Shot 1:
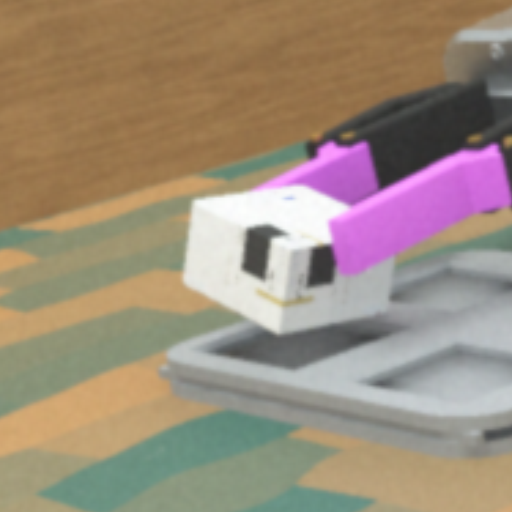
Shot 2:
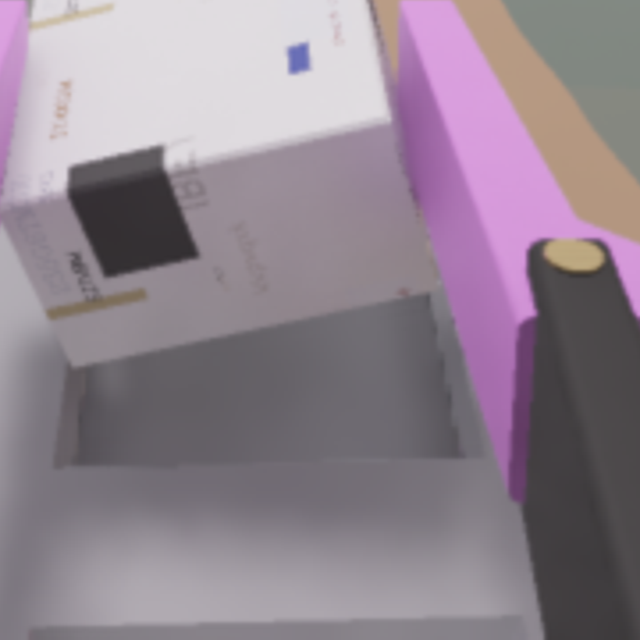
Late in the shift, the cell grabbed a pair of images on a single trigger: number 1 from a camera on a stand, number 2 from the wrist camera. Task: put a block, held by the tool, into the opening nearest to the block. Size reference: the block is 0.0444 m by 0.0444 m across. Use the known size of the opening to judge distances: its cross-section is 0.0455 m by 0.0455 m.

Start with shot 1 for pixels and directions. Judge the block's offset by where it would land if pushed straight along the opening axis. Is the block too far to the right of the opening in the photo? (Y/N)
N
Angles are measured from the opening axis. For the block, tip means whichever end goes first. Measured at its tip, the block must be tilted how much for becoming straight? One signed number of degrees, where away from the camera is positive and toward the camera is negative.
-7°
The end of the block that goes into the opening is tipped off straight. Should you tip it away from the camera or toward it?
toward
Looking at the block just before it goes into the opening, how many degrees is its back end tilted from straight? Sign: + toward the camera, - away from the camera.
+7°
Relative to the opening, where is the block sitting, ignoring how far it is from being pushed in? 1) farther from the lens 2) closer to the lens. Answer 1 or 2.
2
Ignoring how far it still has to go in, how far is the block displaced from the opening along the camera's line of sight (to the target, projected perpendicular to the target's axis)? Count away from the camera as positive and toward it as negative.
-4.5 mm
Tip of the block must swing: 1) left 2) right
2
